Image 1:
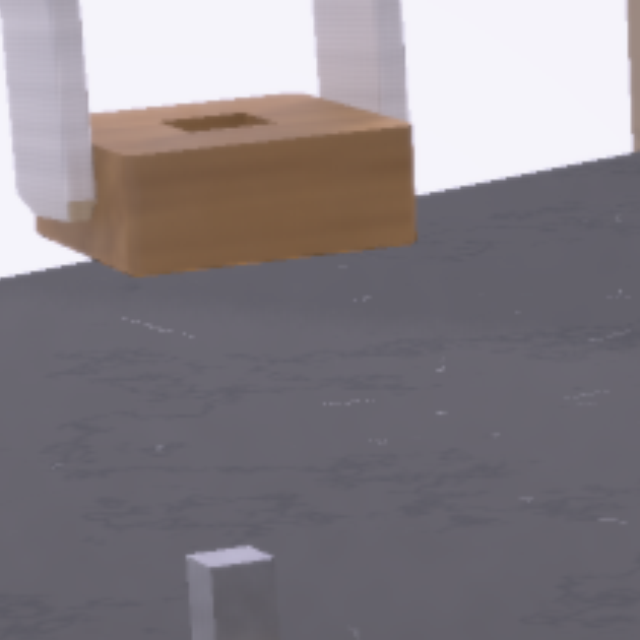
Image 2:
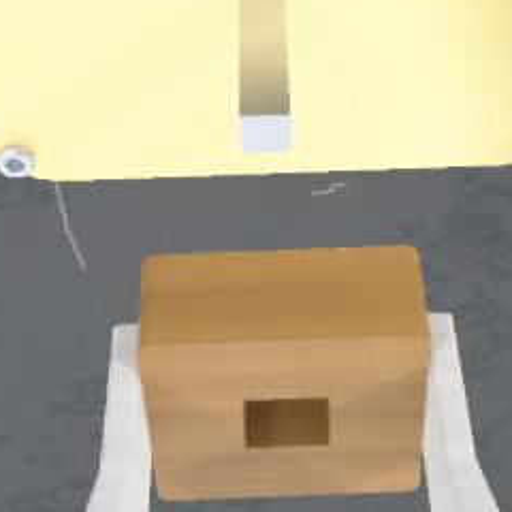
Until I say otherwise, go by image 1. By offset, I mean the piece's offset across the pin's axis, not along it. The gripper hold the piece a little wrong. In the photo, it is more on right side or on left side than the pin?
Right side
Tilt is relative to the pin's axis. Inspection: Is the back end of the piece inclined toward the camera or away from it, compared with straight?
The back end is inclined 2° toward the camera.
